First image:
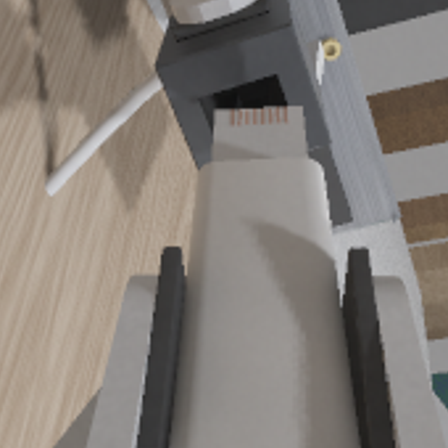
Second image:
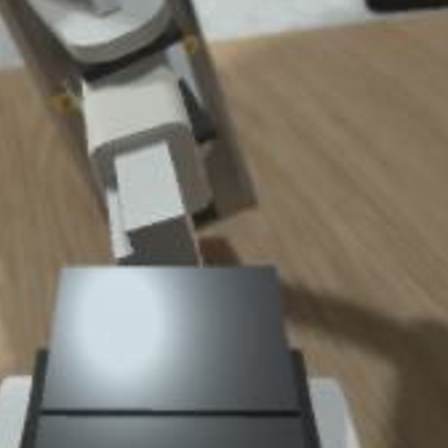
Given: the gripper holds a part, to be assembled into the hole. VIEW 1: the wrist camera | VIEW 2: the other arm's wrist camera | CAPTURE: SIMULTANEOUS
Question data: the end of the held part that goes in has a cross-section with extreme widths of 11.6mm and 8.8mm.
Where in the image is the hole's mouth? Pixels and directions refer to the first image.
(245, 107)

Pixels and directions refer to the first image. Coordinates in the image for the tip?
(260, 127)

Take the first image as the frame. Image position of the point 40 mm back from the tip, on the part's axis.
(265, 386)

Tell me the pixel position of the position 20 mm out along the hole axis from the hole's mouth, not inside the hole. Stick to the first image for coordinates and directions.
(243, 177)

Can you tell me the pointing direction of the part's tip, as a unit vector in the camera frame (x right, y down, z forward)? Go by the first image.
[0.01, -0.55, 0.84]

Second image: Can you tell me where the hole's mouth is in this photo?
(168, 334)

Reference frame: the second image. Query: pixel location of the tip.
(169, 262)

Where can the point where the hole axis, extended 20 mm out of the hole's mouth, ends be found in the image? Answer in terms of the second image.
(167, 207)

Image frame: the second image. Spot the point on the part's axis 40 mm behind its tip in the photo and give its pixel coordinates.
(132, 85)

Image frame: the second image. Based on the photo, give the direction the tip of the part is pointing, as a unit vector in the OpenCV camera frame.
[0.10, 0.62, -0.78]

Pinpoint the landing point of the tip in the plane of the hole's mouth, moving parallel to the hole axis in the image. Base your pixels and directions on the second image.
(169, 319)

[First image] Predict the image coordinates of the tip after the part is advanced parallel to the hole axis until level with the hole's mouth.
(259, 101)

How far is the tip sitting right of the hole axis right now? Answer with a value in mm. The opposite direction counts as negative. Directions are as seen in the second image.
0

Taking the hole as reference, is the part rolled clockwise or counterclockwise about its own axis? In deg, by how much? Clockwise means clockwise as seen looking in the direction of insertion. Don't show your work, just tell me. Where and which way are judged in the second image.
clockwise, 15°

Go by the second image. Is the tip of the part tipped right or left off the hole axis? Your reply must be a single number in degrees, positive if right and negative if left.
8

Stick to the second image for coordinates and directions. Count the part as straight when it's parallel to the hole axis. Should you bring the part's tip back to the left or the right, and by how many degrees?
The left, 8°

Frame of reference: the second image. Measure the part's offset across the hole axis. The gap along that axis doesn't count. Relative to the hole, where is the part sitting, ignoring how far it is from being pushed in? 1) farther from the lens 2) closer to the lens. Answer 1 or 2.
2

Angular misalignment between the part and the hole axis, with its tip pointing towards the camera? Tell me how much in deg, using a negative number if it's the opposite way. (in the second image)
3

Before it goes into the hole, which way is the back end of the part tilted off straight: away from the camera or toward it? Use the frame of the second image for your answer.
The back end is tilted 3° away from the camera.
